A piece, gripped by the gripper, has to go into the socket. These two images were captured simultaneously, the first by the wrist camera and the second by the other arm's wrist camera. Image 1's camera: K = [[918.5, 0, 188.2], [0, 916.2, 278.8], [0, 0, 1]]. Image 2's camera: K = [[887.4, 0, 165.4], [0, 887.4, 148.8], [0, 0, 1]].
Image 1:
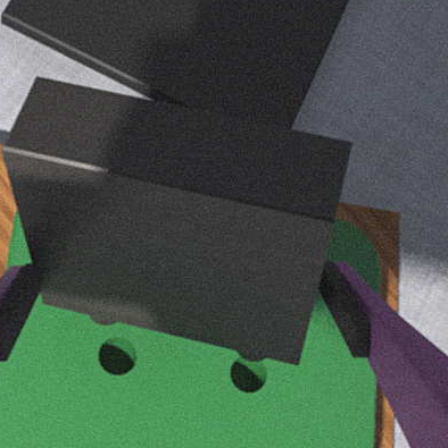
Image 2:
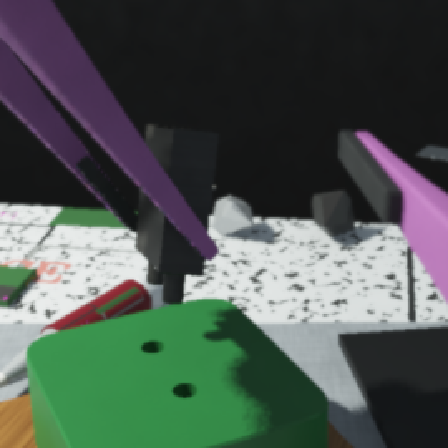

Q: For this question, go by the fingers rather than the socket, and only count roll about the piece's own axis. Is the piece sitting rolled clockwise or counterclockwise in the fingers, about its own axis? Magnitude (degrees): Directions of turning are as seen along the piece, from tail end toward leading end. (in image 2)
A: clockwise, 16°

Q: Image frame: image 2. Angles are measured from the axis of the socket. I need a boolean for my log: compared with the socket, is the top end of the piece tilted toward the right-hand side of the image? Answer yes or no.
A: yes

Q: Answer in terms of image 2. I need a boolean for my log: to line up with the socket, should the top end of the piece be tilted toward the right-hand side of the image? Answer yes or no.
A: no

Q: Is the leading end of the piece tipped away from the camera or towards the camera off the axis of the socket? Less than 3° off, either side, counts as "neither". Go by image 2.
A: towards

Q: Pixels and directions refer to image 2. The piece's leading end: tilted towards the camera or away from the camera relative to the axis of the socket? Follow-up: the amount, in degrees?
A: towards, 16°

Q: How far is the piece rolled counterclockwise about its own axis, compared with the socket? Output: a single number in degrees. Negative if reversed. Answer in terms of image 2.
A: -11

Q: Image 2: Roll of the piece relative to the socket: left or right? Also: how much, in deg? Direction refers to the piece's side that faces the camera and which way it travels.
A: left, 11°

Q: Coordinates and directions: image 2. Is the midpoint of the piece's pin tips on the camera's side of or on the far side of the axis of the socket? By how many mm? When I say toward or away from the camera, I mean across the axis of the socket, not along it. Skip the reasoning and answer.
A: far side, 6 mm

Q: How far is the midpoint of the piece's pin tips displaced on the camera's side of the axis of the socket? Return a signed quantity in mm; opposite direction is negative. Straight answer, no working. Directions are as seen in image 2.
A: -6
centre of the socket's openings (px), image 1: (183, 365)
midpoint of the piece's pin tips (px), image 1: (179, 328)
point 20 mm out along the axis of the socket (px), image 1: (205, 345)
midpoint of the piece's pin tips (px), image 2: (163, 292)
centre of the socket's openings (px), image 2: (168, 367)
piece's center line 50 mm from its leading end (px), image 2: (180, 131)
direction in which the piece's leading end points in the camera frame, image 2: [-0.10, 0.99, 0.03]
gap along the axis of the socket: 23 mm
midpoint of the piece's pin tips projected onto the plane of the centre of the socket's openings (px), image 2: (166, 357)
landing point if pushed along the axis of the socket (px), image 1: (158, 353)

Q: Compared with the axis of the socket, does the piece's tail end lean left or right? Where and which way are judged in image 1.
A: left

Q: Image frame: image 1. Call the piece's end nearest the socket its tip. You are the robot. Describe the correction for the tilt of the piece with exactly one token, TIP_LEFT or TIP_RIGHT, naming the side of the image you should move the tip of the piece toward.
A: TIP_LEFT
